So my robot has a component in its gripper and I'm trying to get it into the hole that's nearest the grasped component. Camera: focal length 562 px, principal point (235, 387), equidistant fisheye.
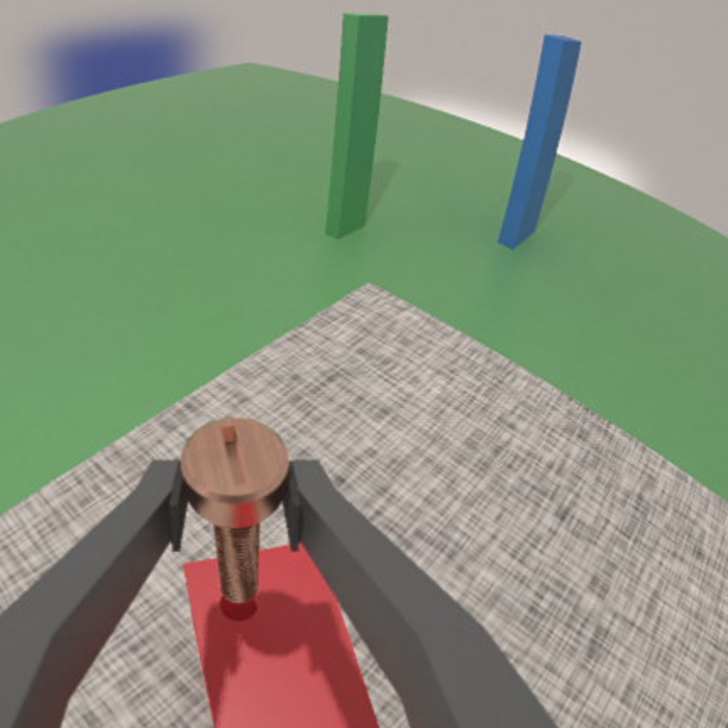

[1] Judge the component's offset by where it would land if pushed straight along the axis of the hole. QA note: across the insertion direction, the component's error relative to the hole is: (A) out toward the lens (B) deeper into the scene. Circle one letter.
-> A
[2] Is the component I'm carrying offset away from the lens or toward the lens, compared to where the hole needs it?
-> It's offset toward the lens.
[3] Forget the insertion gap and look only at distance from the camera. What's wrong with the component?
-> Too close to the camera.
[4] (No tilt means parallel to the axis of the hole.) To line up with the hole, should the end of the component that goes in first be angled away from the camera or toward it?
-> toward
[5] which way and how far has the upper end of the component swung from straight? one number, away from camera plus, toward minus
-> -2°
